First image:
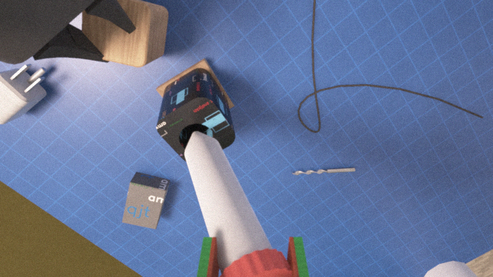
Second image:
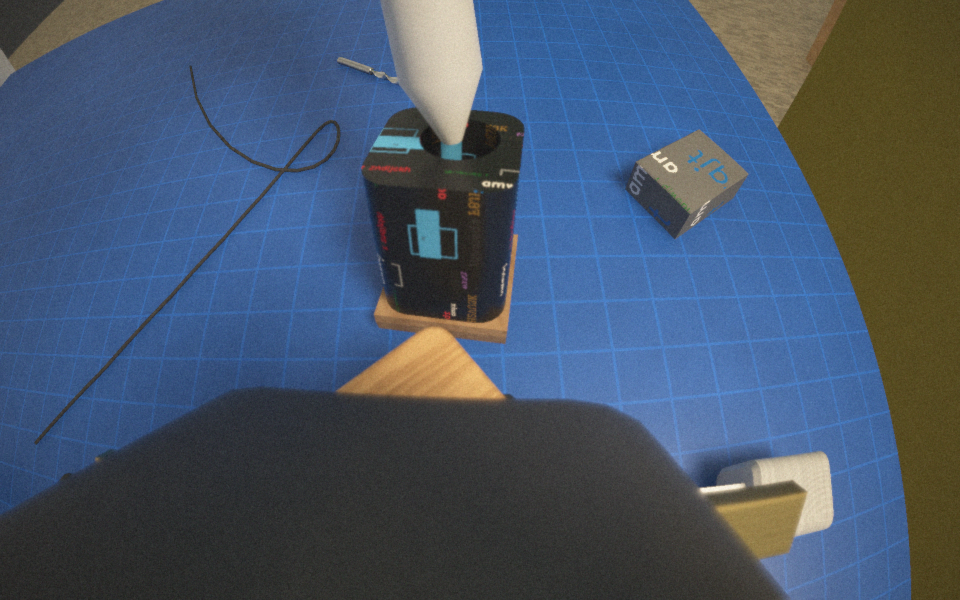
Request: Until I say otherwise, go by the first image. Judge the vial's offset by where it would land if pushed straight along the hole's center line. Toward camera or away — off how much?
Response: 3.8 mm toward the camera.
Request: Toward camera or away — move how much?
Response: 3.8 mm away from the camera.
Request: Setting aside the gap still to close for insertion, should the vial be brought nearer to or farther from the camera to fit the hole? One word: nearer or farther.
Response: farther
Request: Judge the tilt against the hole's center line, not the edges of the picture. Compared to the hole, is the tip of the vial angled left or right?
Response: Left.
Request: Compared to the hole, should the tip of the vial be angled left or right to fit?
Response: Right.
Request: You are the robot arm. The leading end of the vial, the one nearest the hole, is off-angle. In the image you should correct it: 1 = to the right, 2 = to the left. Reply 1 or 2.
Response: 1
